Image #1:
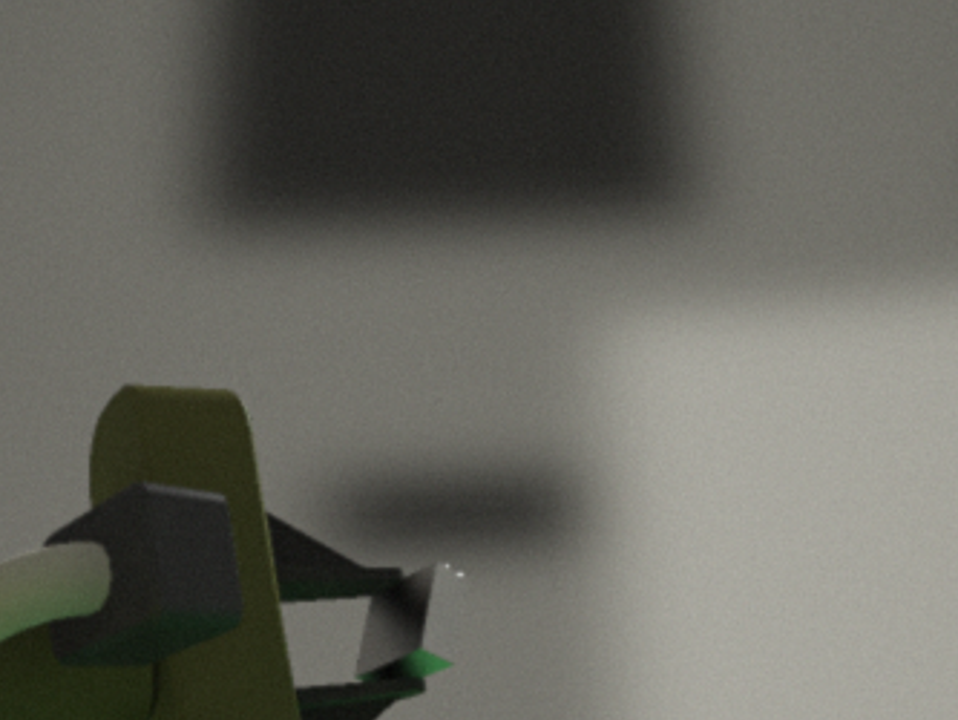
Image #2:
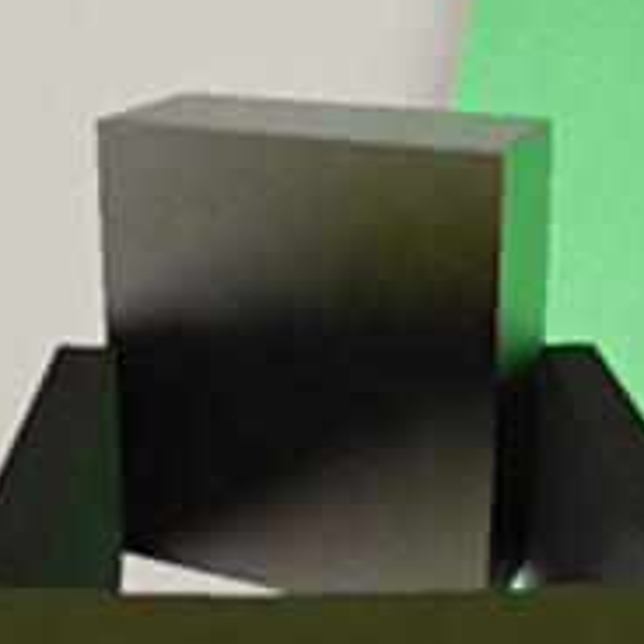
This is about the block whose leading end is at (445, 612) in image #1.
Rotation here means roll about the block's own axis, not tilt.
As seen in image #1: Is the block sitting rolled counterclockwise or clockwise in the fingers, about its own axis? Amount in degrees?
Clockwise, 26°
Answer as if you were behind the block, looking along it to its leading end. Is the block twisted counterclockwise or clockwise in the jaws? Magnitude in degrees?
Counterclockwise, 26°
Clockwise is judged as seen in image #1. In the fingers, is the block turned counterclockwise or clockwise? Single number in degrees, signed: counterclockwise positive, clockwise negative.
-26
